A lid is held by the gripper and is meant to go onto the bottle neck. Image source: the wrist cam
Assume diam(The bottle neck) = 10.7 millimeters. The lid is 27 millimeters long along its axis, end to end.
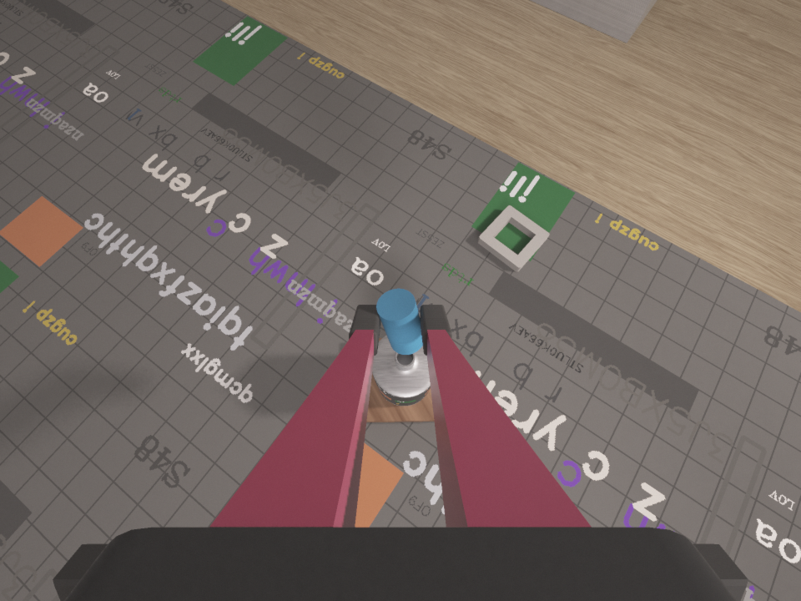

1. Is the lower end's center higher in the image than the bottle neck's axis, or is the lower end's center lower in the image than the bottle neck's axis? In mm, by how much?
Higher, 0.3 mm
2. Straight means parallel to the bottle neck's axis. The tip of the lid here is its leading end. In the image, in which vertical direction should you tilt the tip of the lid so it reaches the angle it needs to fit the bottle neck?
Up
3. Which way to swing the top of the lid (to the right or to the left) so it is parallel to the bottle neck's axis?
Right
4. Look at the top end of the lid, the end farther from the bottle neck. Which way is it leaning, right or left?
Left
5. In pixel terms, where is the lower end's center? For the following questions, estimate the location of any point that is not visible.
(407, 339)
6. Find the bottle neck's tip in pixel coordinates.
(405, 357)
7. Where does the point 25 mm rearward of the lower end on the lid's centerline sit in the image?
(396, 307)
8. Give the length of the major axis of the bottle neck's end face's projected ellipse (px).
20 px
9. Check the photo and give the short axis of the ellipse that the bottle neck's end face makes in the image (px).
20 px
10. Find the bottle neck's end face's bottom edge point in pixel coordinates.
(405, 367)
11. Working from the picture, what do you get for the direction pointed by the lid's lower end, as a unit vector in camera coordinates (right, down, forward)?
[0.18, 0.59, 0.78]
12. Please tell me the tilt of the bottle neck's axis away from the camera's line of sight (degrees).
12 degrees
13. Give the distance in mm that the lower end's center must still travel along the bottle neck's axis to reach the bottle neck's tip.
Can't tell exactly from nearly end-on: roughly 23 to 46 mm. A look from the side would settle it.
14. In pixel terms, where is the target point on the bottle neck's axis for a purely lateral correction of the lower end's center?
(406, 340)
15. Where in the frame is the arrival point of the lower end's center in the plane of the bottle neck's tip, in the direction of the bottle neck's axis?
(406, 356)
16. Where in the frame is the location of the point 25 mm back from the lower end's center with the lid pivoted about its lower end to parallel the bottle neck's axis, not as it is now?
(408, 323)
